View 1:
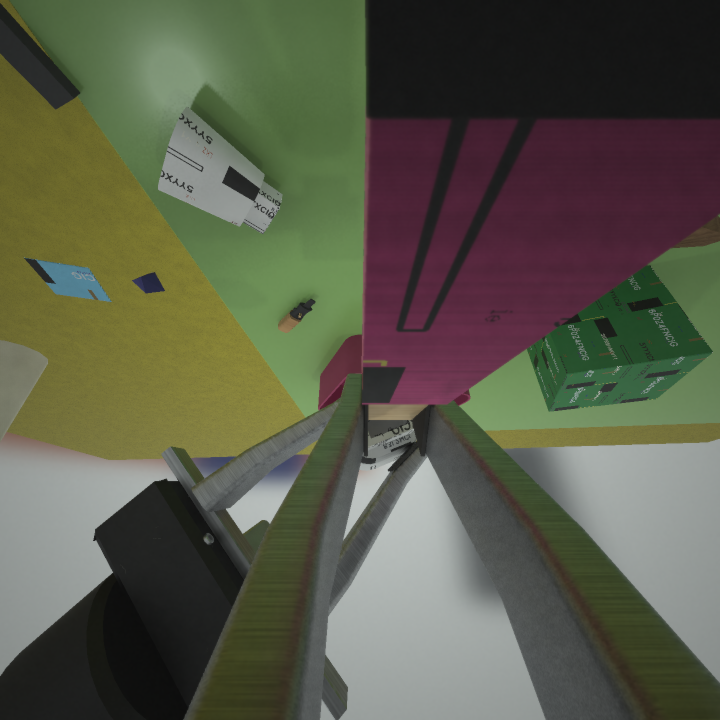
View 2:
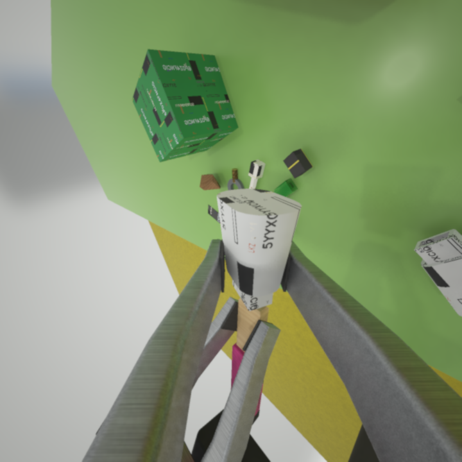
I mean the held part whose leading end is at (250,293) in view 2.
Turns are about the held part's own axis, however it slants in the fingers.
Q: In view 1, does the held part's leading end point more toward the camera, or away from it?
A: Toward
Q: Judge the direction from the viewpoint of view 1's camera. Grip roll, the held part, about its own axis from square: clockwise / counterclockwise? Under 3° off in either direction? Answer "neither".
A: Clockwise
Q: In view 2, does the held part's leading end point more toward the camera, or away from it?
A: Away
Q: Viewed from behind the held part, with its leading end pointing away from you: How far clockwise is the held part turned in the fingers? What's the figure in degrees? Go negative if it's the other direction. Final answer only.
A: -22
